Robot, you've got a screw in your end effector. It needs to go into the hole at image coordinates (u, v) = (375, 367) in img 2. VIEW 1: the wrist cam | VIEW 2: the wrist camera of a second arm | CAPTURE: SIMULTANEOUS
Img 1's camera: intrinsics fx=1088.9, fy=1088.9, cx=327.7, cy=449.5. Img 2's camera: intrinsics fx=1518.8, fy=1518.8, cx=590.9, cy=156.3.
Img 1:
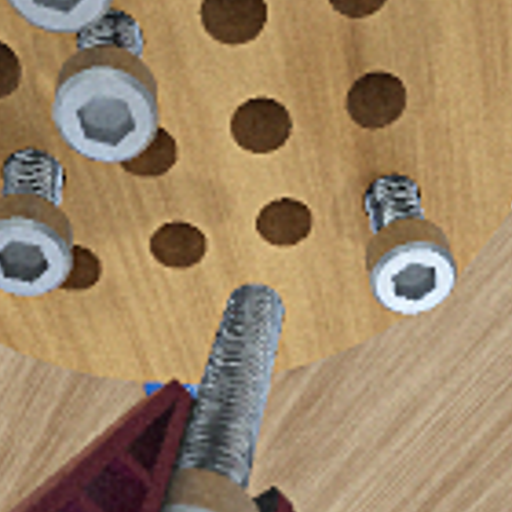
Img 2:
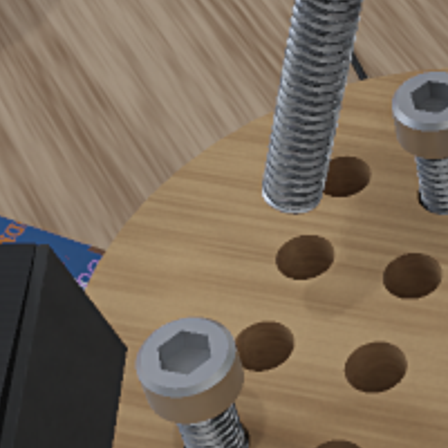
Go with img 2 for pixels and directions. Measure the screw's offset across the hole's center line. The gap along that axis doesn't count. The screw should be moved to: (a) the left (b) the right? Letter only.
b
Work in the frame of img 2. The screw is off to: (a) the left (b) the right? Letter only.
a
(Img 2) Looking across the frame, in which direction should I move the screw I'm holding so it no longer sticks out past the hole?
To the right.
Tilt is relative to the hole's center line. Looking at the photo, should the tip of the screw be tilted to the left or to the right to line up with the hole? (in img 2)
To the right.
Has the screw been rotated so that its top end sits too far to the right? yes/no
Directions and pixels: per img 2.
yes
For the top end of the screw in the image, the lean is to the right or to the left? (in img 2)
right
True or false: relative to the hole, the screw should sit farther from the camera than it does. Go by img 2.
False
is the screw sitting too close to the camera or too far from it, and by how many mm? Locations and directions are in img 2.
too far from the camera, 11.4 mm
